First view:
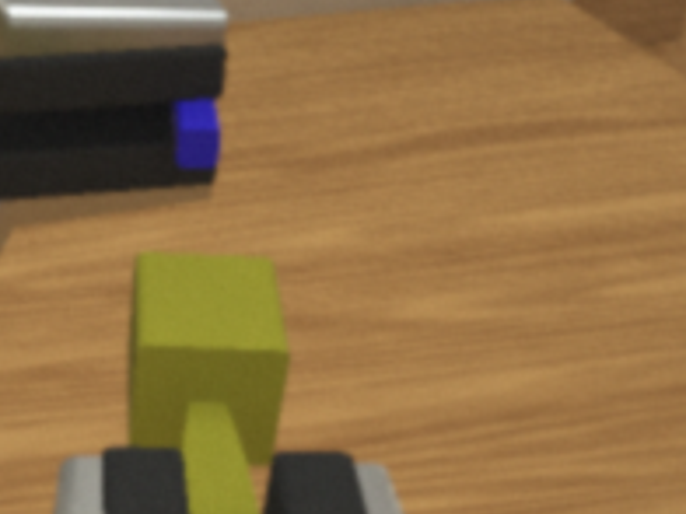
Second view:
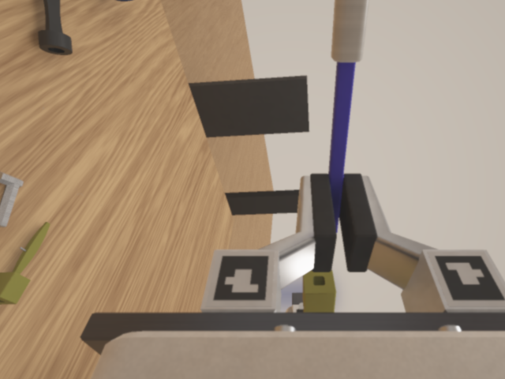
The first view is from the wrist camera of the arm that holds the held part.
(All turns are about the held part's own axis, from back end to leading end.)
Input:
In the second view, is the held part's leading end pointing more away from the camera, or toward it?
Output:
toward
